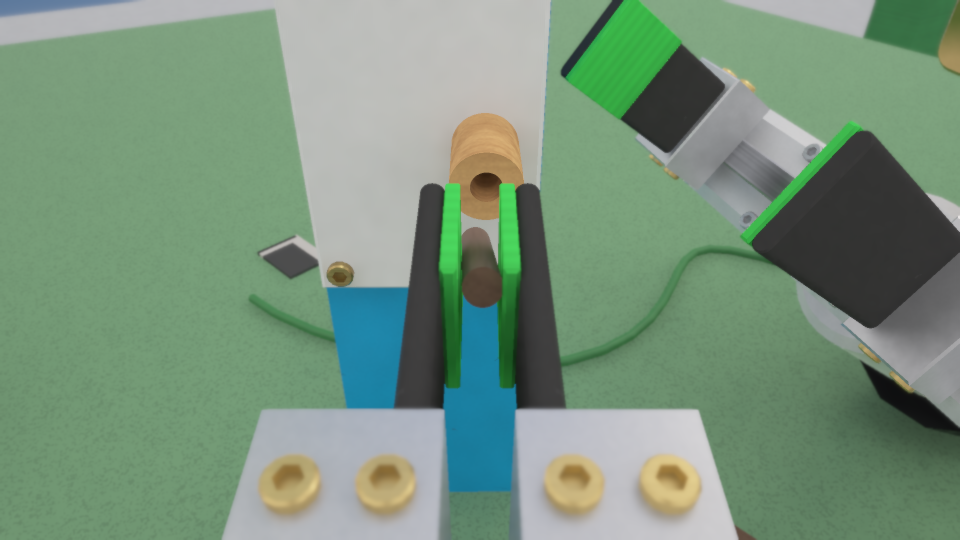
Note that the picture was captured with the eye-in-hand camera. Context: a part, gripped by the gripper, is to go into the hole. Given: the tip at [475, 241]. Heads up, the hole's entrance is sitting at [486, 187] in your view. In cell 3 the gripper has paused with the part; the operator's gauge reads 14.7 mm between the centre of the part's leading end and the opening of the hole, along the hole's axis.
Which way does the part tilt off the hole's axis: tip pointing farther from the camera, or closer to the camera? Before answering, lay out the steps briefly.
If it were straight, the part would be seen about 33° from end-on
It's seen about 9° from end-on
Its rear end leans 33 - 9 = 24° closer to the camera, so its tip points farther from the camera
Answer: Farther

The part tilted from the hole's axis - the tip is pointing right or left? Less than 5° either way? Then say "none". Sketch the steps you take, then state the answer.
Tip at [475, 241]
30 mm back along its center line: [481, 277]
If it were straight, that would be at [475, 353]
The difference has a component of 7.2 px right
At about 7.08 px/mm, that's 7.2 / 7.08 = 1.0 mm
Its rear end leans asin(1.0 / 30) = 2° that way, so its tip points left
Answer: none

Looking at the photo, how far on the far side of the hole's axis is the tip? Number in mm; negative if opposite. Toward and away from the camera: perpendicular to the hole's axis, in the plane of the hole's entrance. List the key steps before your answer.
Tip at [475, 241], hole at [486, 187]
Gap along the axis ≈ 14.7 mm
Pushed straight in, it lands at [475, 201]
Its miss has a component of 14.4 px farther from the camera
Scale that way ≈ 4.44 px/mm
Offset = 14.4 / 4.44 = 3.2 mm
Answer: 3.2
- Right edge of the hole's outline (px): [502, 187]
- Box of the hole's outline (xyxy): [470, 172, 502, 201]
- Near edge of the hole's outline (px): [486, 172]
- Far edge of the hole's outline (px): [486, 201]
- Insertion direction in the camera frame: [-0.01, -0.58, 0.82]
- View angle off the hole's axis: 28°
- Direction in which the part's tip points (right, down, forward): [-0.03, -0.20, 0.98]
